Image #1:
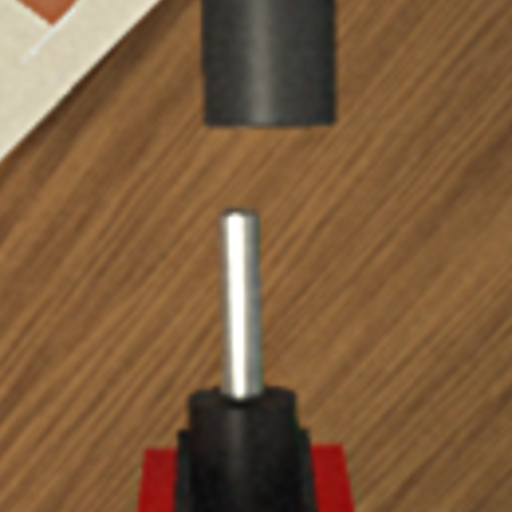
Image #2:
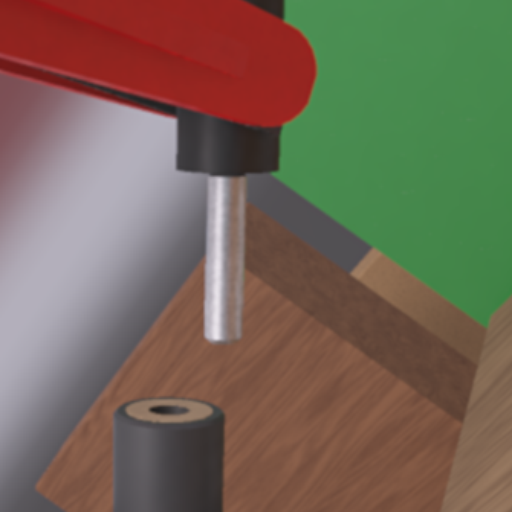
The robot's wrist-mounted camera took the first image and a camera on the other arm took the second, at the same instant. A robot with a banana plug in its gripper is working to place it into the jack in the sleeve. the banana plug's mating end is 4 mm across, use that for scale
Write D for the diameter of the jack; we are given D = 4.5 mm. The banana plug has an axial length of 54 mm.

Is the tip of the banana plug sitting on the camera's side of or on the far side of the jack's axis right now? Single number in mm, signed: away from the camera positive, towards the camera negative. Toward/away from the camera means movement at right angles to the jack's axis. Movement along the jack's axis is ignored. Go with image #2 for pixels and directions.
-0.5

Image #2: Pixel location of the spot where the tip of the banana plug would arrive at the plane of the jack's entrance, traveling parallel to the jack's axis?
(221, 412)

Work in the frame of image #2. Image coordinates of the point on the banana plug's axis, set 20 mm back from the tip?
(227, 150)

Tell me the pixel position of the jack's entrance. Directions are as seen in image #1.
(270, 126)

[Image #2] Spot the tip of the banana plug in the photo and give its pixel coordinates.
(223, 341)

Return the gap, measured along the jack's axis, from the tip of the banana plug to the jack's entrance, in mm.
7.7 mm

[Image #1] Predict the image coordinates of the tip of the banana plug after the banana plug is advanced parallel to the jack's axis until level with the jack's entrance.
(236, 125)

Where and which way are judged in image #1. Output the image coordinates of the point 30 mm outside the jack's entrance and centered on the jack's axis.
(277, 453)

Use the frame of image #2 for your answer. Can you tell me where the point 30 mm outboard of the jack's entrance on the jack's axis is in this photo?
(173, 127)

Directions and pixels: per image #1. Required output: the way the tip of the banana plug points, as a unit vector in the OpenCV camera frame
[-0.02, -0.99, -0.12]

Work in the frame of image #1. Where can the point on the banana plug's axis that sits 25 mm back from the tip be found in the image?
(244, 468)

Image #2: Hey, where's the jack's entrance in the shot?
(169, 410)

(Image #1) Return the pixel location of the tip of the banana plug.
(238, 208)
